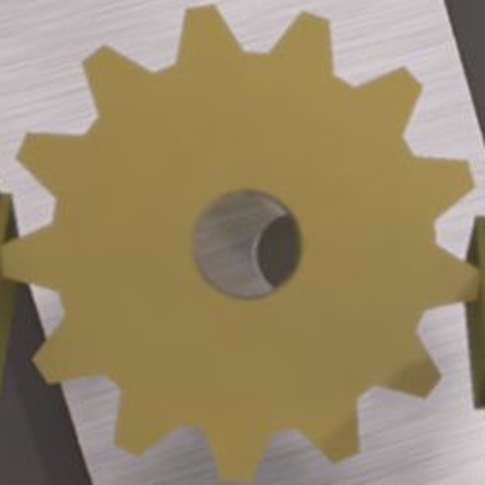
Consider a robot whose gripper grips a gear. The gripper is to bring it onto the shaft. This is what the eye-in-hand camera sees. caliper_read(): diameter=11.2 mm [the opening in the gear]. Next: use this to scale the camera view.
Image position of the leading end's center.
[247, 245]

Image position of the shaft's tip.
[297, 254]

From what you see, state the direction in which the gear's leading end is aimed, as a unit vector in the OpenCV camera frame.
[-0.12, -0.06, 0.99]

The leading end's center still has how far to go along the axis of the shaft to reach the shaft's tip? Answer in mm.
Can't tell exactly when looking along the axis: probably 0 to 14 mm. A side view would settle it.

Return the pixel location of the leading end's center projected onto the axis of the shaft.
[298, 254]

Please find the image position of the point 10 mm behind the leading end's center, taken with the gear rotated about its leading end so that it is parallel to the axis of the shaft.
[248, 244]

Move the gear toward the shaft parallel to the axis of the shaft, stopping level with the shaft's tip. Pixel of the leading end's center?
[247, 245]

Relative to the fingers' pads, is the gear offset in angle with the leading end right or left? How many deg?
0°

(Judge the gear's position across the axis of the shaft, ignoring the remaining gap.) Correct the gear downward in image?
Yes

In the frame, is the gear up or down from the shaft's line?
It's up from the line in the frame.

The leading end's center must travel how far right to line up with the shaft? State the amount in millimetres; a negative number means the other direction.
+6

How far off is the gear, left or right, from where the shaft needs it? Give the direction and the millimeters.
6 mm left

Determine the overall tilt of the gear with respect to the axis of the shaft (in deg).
0°
